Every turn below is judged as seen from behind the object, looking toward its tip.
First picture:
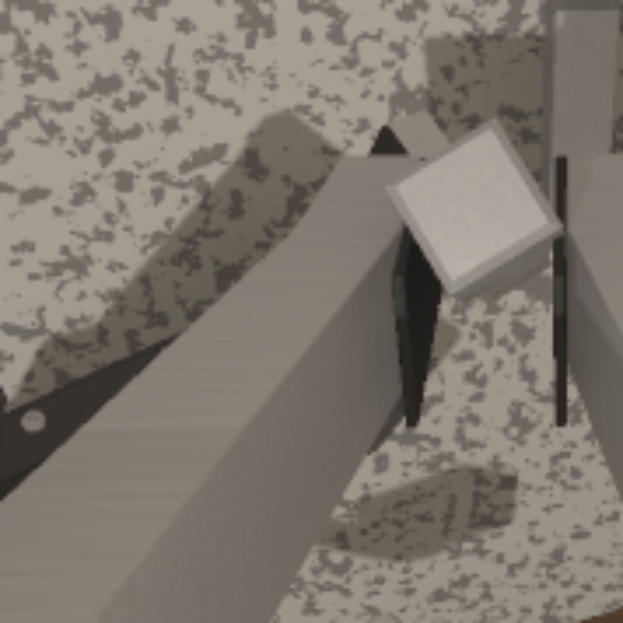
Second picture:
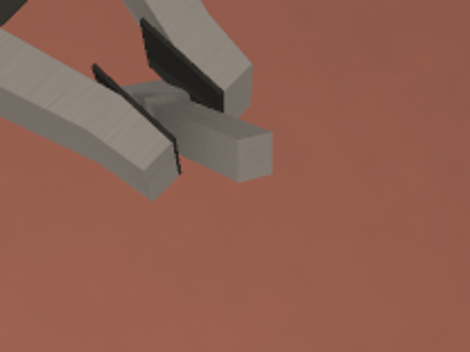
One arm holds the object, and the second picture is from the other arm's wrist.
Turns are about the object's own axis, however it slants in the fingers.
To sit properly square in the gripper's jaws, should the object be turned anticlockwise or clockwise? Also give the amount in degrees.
Clockwise, 31°
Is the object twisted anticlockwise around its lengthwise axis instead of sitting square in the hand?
Yes
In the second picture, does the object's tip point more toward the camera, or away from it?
Toward
